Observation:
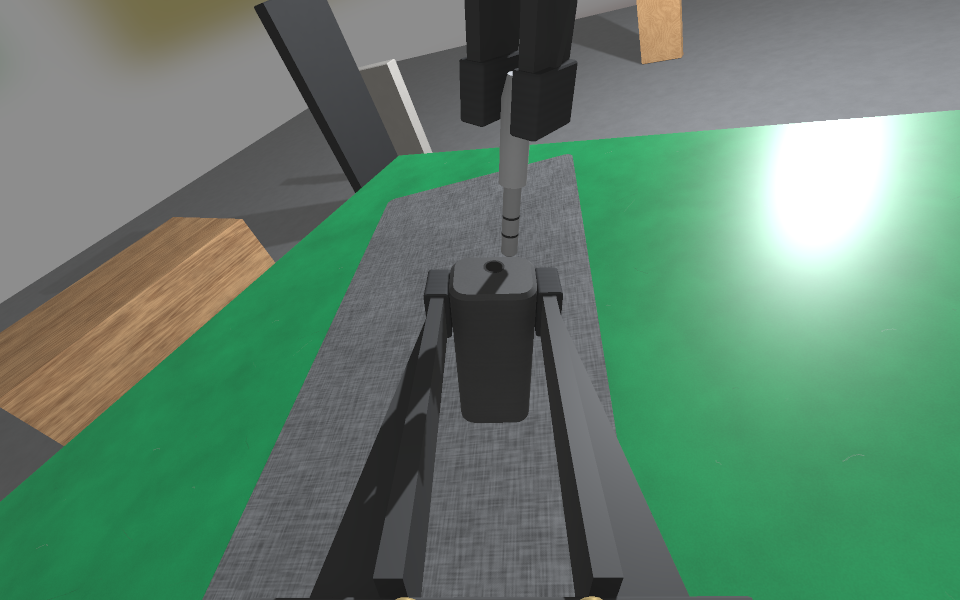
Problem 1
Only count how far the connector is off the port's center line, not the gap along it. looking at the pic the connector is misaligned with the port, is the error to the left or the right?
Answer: to the right
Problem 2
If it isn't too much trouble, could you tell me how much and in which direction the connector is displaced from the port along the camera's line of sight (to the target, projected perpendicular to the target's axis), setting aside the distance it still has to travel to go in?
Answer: 2.7 mm away from the camera
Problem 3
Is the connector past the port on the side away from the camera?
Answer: Yes
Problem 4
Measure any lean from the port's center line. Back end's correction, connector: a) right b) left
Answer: b
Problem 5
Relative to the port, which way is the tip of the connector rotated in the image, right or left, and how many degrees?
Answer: Left, 2 degrees
